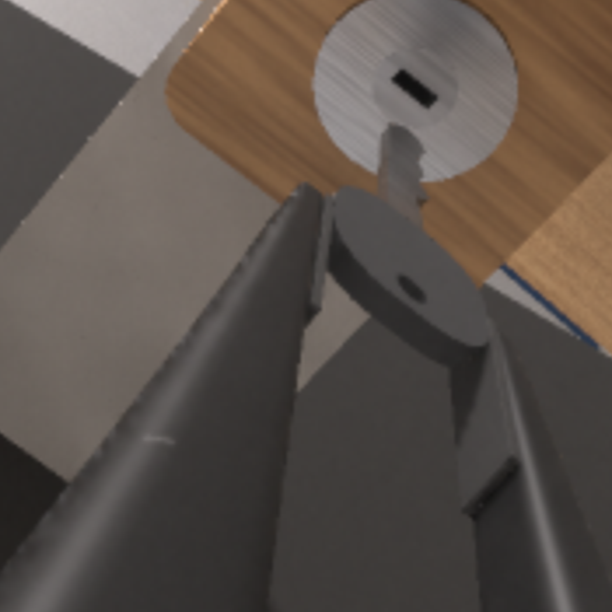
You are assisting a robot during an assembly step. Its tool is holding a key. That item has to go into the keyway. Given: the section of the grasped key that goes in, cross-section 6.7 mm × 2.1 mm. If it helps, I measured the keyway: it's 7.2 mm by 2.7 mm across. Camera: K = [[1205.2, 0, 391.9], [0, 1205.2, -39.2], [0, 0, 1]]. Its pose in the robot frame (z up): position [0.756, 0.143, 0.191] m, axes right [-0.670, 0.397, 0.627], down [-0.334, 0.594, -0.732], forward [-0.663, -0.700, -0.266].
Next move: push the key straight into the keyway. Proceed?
No. Swing the key's back end 4° to the left and 5° further from the camera, pivoting on its leading end. Shift the key 3.7 mm nearer to the camera. Then push it straight in.
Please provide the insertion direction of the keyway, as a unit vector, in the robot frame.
[-0.61, -0.79, 0.00]
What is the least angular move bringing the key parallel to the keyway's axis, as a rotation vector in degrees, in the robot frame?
[-5, 4, 0]
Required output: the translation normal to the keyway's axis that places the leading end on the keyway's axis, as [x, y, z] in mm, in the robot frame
[1.3, -1.0, 3.3]
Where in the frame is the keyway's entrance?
(414, 88)
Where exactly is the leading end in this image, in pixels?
(404, 136)
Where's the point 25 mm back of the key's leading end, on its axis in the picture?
(403, 205)
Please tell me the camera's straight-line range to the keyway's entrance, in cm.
17.8 cm
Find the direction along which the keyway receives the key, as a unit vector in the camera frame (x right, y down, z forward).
[0.09, -0.27, 0.96]
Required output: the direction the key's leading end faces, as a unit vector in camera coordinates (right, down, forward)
[0.01, -0.19, 0.98]
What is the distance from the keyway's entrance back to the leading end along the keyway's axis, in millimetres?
8.9 mm
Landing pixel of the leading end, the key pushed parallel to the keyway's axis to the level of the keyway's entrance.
(409, 111)
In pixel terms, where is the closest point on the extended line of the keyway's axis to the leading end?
(410, 112)
